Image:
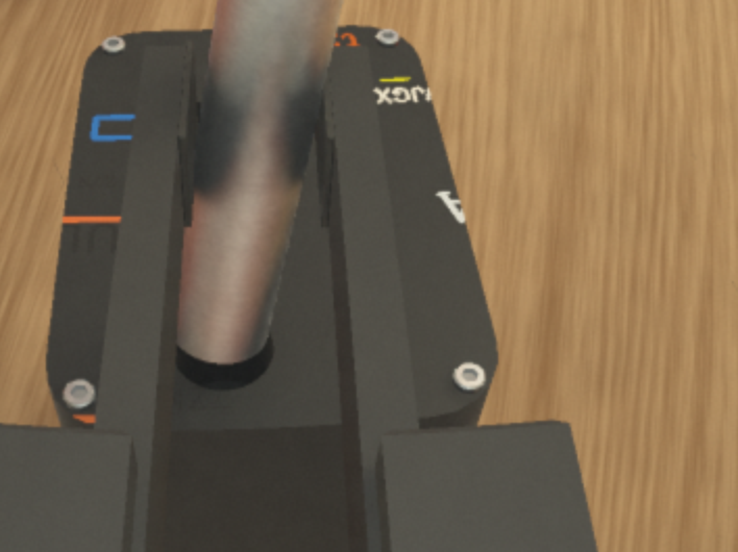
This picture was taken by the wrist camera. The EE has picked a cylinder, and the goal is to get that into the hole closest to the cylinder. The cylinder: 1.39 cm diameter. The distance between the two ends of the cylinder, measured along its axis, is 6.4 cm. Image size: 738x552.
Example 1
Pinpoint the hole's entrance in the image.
[223, 348]
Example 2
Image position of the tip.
[217, 334]
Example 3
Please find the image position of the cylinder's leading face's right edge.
[256, 336]
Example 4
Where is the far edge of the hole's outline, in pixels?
[221, 309]
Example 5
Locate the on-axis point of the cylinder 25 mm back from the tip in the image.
[243, 194]
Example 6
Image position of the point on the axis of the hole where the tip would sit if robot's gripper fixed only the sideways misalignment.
[222, 332]
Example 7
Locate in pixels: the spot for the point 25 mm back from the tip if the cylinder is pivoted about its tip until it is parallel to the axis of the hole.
[211, 216]
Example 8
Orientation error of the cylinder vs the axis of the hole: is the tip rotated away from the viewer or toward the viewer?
Toward
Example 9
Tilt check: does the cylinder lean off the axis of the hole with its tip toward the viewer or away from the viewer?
Toward
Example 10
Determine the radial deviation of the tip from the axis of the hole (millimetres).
1
